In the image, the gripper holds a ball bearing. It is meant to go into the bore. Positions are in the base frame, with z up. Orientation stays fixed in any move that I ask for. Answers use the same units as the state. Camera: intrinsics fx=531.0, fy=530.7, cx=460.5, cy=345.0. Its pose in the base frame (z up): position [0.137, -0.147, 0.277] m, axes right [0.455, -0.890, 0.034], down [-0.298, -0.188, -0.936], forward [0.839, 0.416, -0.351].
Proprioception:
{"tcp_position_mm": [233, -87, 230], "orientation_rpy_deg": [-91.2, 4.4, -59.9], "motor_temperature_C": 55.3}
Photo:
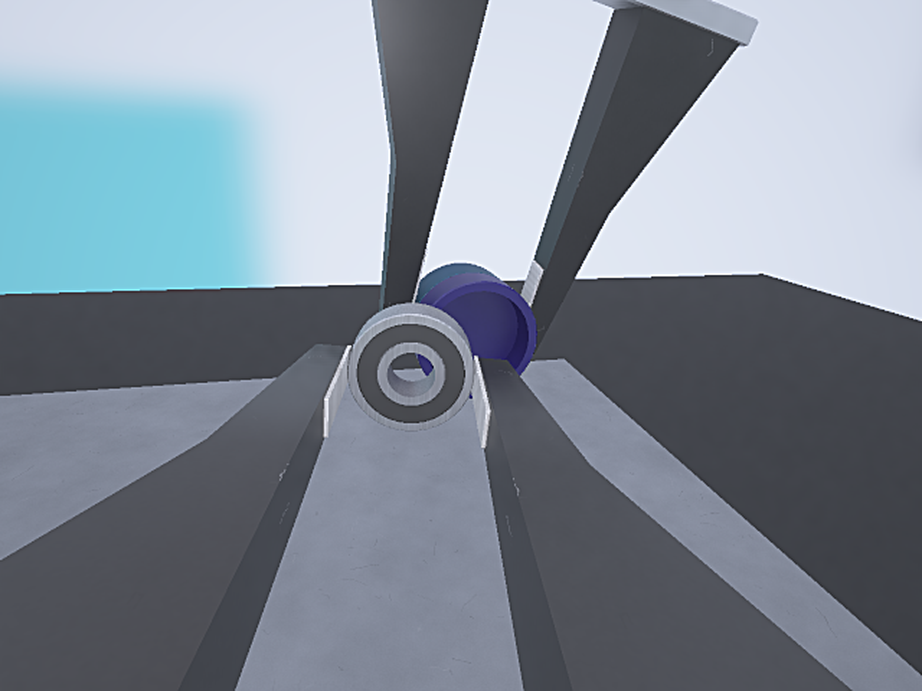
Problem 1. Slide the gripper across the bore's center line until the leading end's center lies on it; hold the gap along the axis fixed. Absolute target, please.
[246, -102, 228]

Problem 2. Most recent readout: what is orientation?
[-91.2, 4.4, -59.9]
